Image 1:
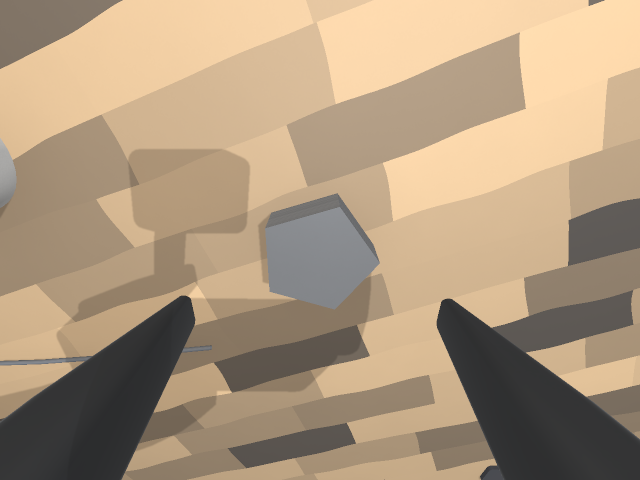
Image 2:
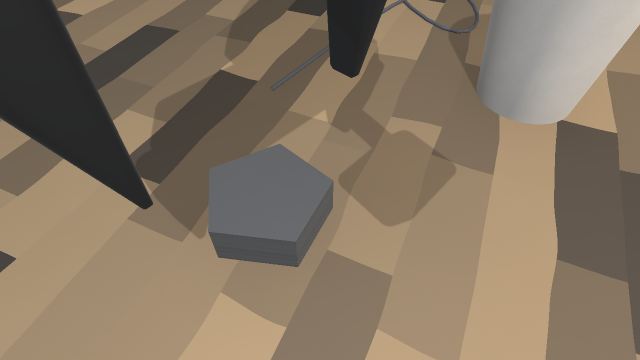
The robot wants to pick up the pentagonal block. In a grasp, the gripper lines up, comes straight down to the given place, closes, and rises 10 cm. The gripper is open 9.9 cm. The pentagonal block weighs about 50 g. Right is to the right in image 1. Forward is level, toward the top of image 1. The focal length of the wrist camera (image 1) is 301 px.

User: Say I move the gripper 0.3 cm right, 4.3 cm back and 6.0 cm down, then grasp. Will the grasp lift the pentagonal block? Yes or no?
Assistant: No
